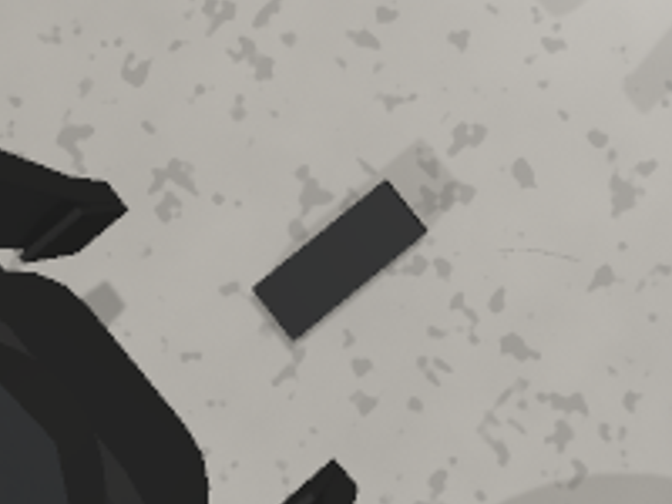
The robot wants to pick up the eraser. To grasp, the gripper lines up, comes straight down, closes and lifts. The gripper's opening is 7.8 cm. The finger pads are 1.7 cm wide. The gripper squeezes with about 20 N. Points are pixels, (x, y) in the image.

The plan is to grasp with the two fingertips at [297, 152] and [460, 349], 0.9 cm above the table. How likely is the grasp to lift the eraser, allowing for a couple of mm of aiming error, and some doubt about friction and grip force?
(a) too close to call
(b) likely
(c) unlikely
a
